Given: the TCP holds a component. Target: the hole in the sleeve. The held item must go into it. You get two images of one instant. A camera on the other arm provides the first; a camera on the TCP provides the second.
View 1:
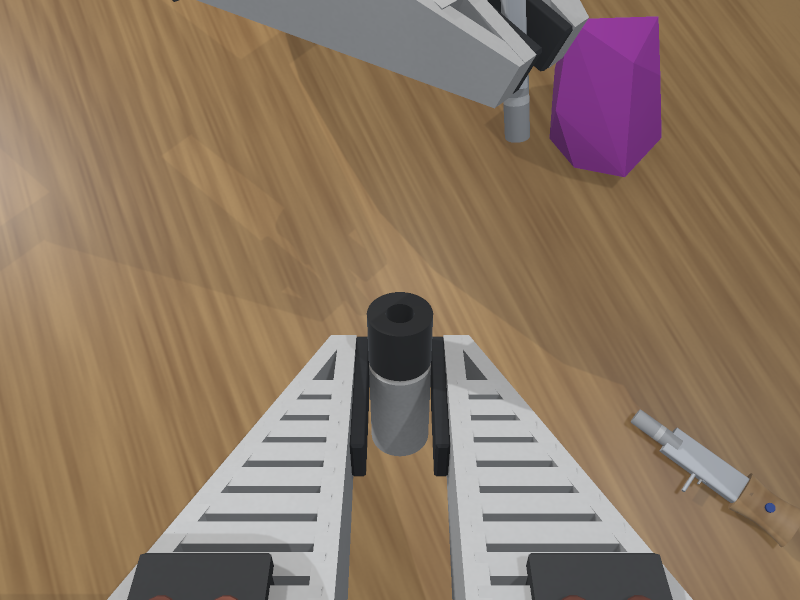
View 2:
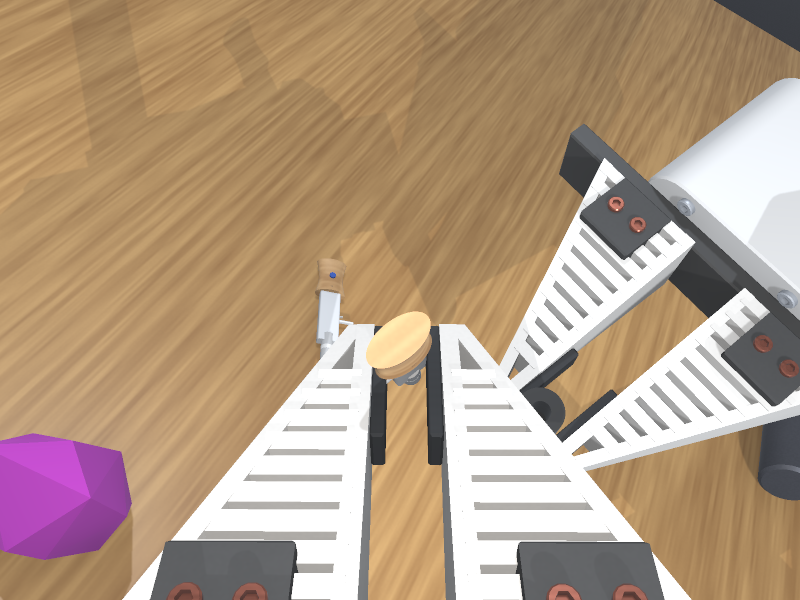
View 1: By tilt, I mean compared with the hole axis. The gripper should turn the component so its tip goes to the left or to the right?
So the tip goes to the left.
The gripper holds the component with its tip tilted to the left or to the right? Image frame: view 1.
The tip is tilted to the right.
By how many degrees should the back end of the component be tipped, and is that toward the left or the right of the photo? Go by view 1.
8°, toward the right.
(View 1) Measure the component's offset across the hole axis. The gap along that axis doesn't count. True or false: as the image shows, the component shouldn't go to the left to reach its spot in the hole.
False
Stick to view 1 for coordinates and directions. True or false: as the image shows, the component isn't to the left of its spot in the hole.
True
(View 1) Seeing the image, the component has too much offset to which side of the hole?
The right
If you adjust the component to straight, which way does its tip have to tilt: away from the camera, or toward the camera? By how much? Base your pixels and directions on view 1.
Away from the camera, 4 degrees
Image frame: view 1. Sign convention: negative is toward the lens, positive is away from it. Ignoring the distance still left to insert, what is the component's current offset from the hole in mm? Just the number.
23.5
